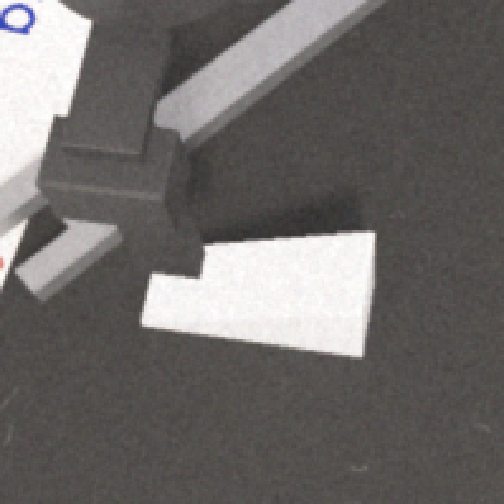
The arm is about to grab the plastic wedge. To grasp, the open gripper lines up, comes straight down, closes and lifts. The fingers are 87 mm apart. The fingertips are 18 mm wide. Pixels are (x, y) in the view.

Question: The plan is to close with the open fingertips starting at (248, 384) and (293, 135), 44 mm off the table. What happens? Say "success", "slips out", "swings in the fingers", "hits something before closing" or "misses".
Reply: misses
